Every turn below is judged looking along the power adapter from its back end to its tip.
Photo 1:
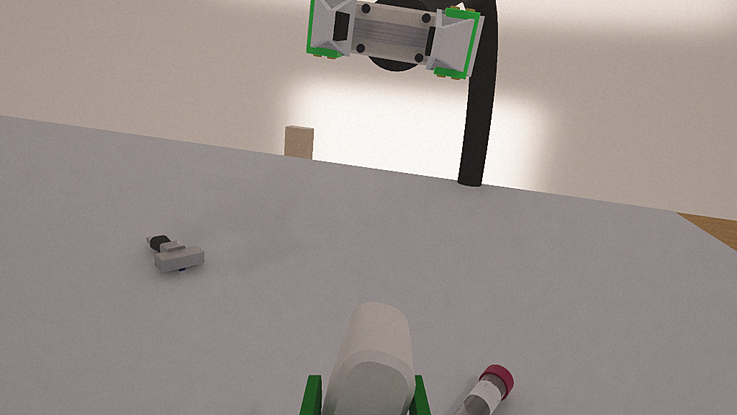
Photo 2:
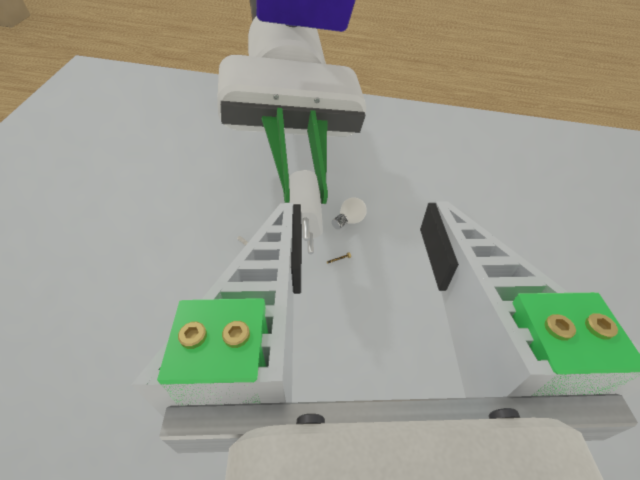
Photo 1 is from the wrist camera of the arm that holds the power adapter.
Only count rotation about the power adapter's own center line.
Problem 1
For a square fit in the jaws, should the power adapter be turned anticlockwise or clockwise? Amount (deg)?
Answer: Anticlockwise, 17.7°
